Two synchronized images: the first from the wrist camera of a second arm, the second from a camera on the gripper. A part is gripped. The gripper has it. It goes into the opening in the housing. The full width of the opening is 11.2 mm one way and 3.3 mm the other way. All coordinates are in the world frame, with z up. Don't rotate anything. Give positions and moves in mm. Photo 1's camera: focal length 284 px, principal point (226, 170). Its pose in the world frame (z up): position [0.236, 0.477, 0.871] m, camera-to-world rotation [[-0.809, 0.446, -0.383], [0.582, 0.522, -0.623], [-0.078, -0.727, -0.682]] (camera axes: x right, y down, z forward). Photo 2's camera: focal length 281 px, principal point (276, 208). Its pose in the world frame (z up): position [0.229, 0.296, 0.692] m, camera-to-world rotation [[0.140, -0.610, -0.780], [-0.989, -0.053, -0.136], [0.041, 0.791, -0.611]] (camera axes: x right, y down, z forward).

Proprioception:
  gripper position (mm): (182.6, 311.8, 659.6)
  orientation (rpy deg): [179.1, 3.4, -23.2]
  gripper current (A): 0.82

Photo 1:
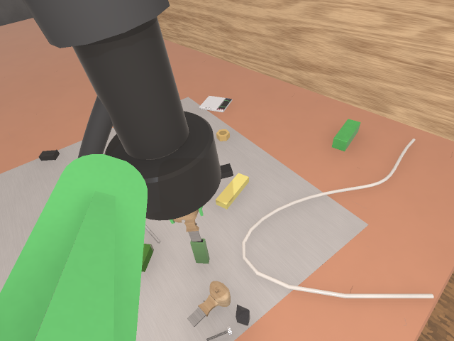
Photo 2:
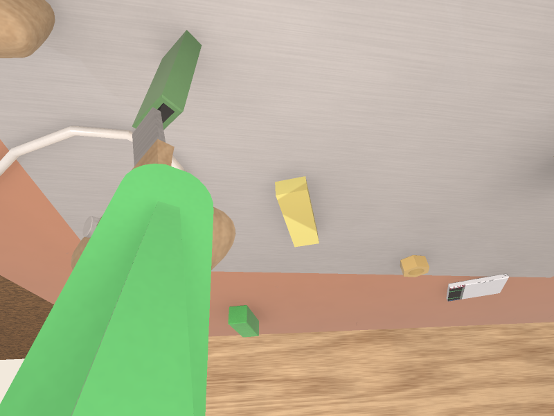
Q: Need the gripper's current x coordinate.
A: 182.6
